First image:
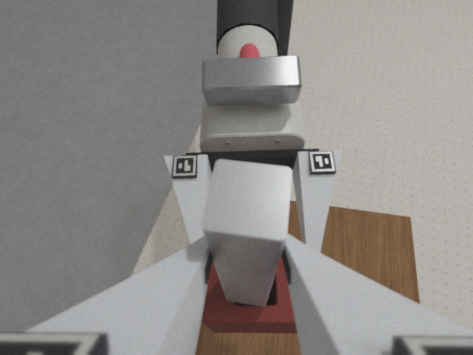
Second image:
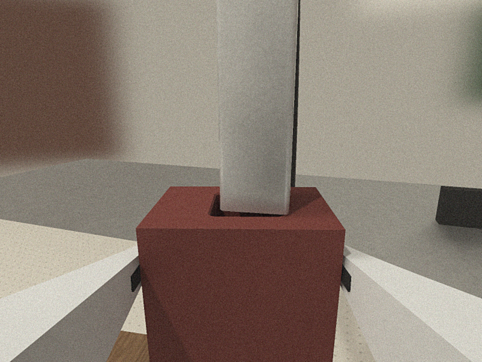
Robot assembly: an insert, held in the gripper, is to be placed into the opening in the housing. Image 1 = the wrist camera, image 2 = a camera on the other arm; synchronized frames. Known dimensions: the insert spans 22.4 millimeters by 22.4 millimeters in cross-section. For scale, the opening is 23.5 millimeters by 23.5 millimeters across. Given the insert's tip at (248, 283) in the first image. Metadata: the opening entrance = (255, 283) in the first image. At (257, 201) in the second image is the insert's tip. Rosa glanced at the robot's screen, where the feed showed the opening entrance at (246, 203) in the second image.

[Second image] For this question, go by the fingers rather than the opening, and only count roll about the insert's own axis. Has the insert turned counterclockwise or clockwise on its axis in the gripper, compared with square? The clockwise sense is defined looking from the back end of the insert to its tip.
clockwise
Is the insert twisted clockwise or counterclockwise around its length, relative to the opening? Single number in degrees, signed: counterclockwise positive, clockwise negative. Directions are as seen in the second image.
-8
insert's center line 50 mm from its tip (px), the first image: (248, 256)
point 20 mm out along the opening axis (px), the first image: (256, 274)
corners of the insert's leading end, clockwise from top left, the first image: (232, 260), (270, 266), (265, 307), (225, 300)
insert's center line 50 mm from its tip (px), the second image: (259, 48)
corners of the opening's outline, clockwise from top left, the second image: (216, 192), (276, 193), (282, 216), (209, 215)
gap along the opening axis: 0.8 mm
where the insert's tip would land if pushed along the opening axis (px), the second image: (257, 203)
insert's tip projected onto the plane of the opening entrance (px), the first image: (248, 283)
